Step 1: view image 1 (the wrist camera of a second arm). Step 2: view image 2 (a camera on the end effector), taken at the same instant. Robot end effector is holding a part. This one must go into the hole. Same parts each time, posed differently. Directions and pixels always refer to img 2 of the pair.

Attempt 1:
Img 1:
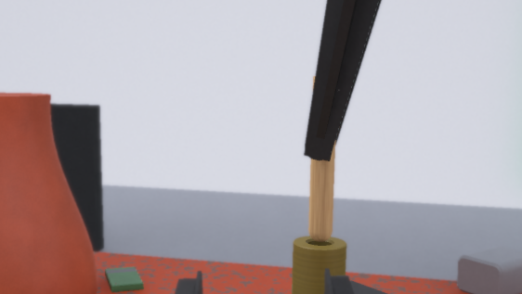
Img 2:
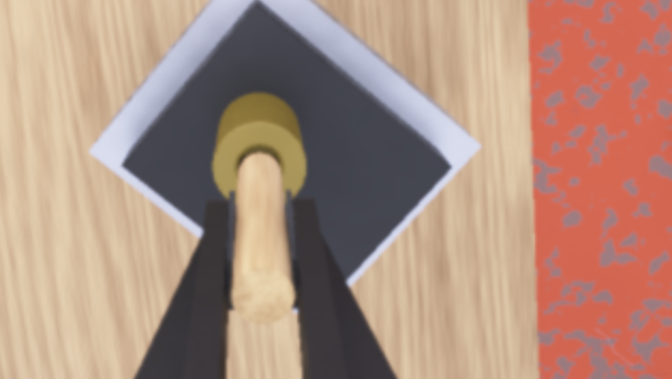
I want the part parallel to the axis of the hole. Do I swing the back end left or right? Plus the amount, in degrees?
0°
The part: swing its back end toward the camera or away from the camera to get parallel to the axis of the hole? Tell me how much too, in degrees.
0°
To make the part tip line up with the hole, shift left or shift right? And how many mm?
0 mm
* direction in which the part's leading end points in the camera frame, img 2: [0.01, -0.21, 0.98]

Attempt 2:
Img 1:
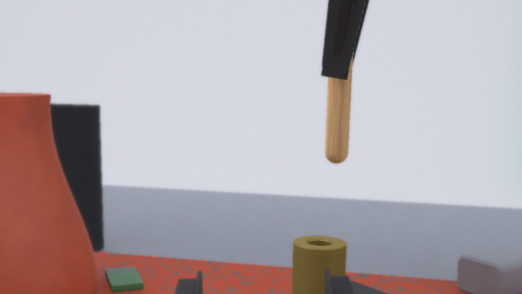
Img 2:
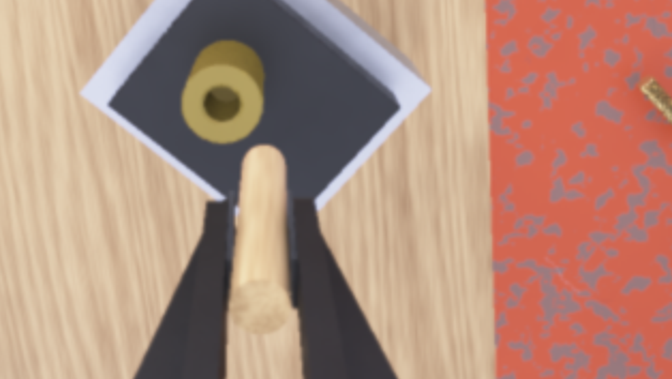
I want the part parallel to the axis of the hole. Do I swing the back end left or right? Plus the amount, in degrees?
0°
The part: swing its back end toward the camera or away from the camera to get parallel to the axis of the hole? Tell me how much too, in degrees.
0°
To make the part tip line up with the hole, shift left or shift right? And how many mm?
left, 11 mm
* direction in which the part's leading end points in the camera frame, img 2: [0.04, -0.27, 0.96]
